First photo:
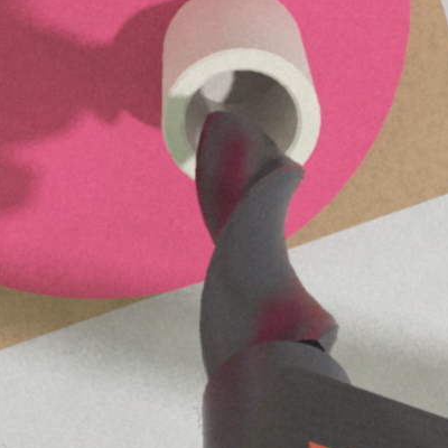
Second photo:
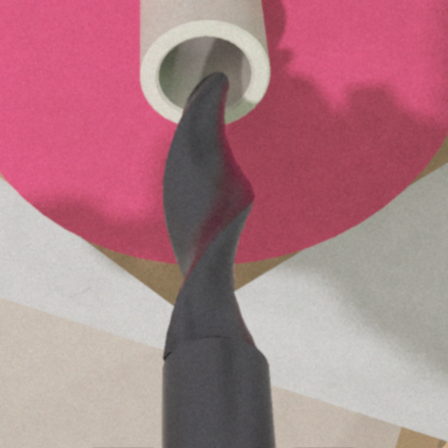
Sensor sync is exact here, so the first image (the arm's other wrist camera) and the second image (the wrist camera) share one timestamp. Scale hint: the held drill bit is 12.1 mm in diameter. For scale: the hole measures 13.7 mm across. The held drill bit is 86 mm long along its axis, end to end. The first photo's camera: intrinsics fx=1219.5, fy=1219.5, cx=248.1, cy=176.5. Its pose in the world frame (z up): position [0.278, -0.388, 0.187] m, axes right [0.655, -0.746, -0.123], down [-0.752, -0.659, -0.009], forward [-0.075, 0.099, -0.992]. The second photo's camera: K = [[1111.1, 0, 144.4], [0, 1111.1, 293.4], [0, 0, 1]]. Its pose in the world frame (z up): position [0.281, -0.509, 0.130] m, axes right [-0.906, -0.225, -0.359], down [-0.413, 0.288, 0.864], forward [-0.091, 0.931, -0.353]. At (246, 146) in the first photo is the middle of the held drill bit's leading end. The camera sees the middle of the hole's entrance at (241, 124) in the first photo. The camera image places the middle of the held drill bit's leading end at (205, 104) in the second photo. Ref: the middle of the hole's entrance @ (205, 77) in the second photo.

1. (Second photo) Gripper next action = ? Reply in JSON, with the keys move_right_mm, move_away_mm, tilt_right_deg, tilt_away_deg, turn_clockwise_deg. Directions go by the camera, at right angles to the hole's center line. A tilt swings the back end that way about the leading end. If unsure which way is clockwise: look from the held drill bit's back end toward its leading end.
{"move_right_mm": 0.2, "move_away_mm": 0.2, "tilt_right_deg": 1, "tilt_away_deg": 0, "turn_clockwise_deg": 0}
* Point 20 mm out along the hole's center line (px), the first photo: (250, 203)
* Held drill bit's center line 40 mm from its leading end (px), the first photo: (270, 342)
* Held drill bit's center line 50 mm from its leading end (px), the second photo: (216, 380)
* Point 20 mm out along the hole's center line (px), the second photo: (210, 166)
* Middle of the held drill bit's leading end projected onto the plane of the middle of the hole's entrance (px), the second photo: (203, 76)
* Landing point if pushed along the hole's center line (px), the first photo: (243, 122)
